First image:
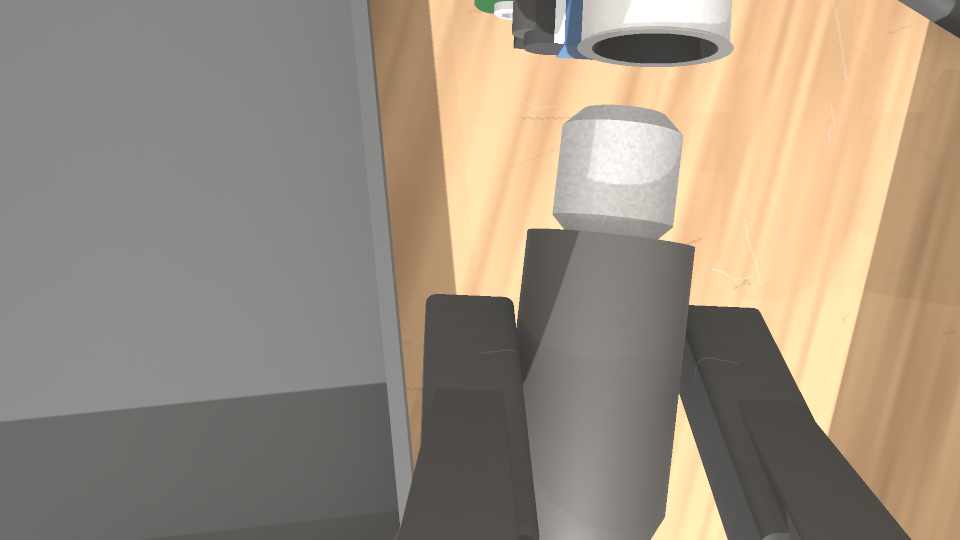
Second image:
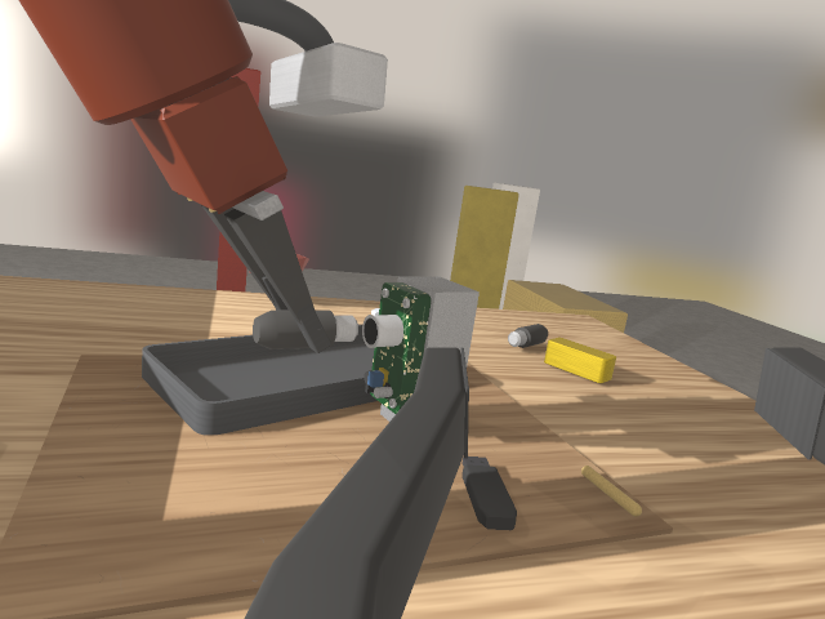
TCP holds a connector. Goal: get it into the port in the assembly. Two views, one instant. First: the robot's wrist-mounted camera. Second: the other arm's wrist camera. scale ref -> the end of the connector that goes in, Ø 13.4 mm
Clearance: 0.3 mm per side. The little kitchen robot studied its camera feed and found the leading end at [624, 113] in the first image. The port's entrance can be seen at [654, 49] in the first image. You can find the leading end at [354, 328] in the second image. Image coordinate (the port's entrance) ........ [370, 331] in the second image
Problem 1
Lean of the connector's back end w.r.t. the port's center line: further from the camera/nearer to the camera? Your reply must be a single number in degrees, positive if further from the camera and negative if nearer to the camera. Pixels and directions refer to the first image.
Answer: -1

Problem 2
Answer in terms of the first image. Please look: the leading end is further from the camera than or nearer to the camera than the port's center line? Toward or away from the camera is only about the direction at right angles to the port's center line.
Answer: nearer

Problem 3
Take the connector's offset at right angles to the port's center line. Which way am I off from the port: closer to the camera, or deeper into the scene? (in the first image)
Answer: Closer to the camera.

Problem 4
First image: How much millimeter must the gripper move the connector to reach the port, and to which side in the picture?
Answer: 3.0 mm to the right

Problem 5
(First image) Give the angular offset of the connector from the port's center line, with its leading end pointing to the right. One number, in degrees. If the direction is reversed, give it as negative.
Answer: 4

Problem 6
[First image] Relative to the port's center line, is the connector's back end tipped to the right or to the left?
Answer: left

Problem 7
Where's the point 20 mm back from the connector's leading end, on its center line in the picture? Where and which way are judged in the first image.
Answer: [604, 292]

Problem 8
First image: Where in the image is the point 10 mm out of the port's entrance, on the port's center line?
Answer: [650, 137]

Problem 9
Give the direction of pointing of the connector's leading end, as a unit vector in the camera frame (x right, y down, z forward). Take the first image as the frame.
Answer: [0.11, -0.99, 0.01]

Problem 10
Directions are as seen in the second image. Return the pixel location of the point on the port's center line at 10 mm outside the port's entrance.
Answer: [353, 332]

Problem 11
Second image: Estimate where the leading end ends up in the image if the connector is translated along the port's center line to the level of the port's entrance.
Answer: [367, 327]

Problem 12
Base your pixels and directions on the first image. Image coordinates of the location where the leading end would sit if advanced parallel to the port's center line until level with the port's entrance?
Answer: [627, 44]

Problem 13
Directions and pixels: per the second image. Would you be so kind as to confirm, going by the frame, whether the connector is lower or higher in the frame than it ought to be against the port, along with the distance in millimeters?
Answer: Higher, 2.1 mm
